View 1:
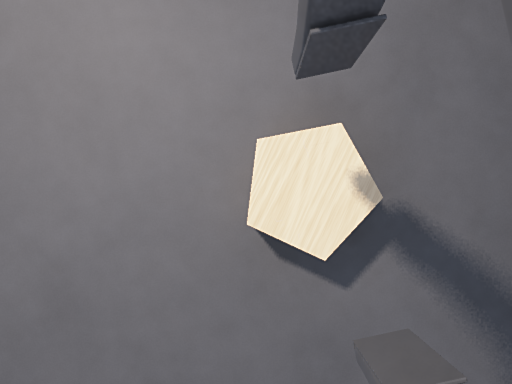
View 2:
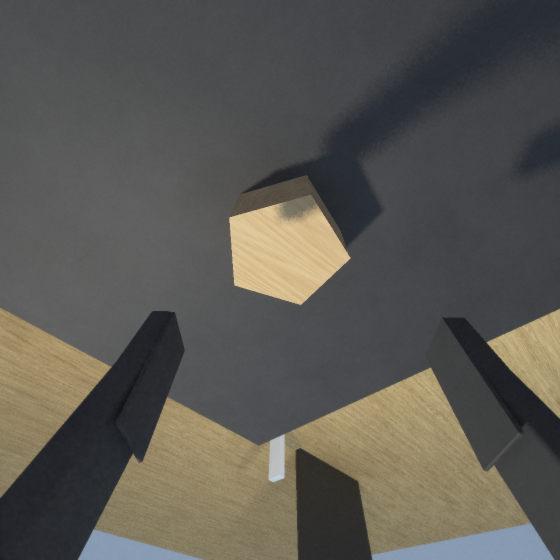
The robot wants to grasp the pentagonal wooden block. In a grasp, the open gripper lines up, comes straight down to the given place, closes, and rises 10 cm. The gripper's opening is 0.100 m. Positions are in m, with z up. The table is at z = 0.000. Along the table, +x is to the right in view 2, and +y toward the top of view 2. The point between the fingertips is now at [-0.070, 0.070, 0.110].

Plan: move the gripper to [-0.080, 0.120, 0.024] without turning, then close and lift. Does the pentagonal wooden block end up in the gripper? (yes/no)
no

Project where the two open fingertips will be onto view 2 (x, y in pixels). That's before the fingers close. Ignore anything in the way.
[192, 152] and [374, 156]

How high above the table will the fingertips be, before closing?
0.024 m

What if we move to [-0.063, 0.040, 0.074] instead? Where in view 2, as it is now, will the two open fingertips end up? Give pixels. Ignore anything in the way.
[222, 323] and [401, 327]

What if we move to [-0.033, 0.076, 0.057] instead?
[276, 254] and [463, 257]

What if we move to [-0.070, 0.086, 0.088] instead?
[188, 267] and [422, 272]
